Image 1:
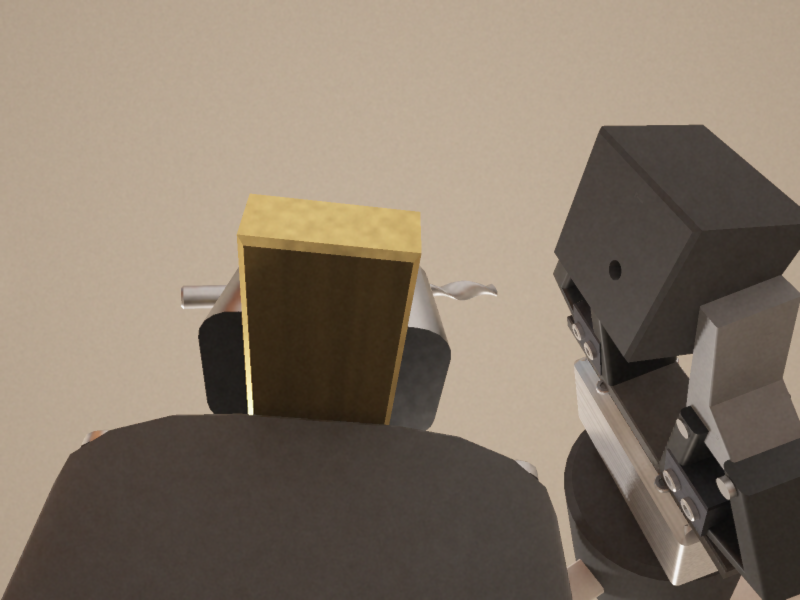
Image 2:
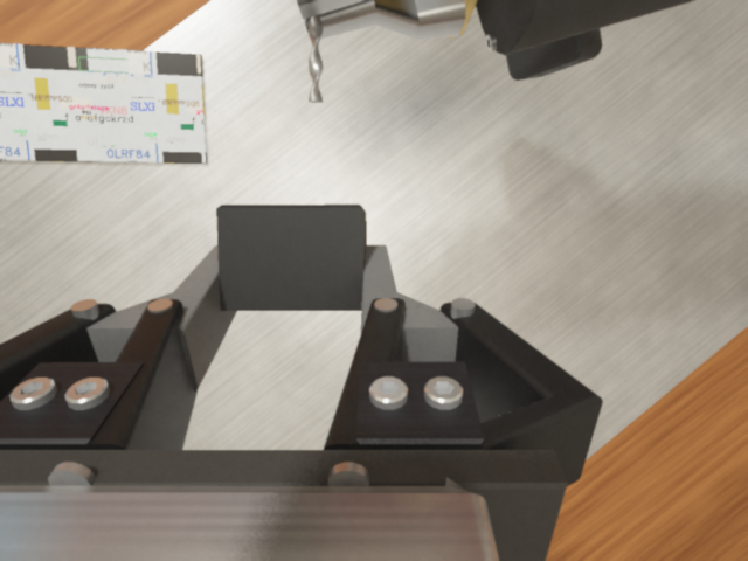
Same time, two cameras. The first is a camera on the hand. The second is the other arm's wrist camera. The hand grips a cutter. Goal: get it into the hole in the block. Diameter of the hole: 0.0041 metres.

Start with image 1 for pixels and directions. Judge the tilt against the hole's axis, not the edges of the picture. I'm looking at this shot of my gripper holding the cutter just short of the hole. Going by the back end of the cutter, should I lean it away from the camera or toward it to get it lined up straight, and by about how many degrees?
Away from the camera, 3.5°
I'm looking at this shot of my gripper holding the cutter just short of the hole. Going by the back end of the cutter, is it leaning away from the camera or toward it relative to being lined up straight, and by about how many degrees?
Toward the camera, 3.5°
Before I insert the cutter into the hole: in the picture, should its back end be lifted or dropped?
Dropped
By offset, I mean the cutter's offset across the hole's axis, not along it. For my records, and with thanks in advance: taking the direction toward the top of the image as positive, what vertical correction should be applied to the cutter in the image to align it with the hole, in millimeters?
+1.7 mm
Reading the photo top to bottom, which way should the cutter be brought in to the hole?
Toward the top
